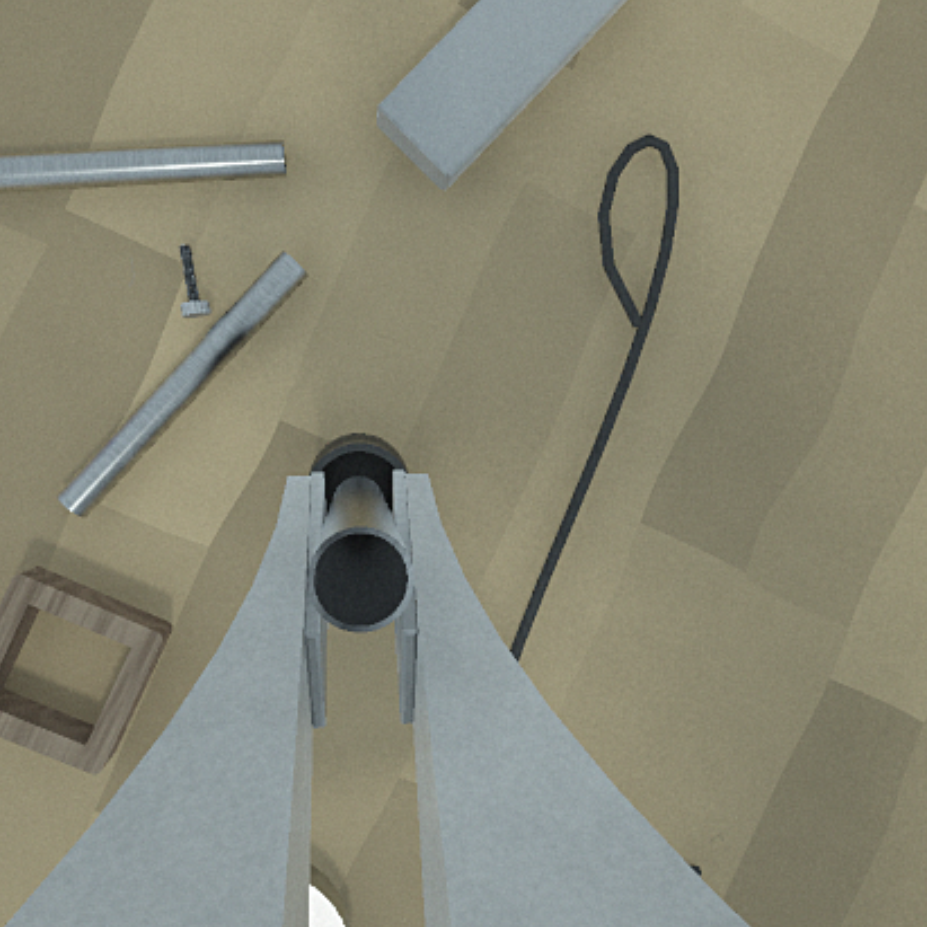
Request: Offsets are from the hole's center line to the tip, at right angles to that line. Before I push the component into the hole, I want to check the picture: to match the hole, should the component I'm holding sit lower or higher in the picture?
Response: higher
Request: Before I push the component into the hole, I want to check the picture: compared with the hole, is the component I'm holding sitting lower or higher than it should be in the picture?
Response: lower
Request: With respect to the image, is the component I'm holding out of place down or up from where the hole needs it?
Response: down
